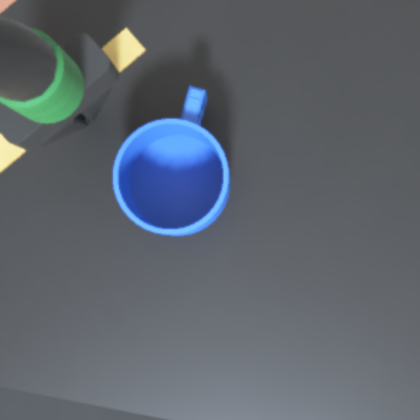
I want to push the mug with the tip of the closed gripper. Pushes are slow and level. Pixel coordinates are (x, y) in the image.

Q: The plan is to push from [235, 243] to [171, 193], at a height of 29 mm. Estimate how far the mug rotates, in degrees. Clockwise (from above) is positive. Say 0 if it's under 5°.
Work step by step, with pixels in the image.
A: In the image, it goes mostly left.
The center of mass is at [177, 173].
The push's line passes below the center of mass.
Pushing left, below the center of mass, turns it clockwise.
Answer: 14
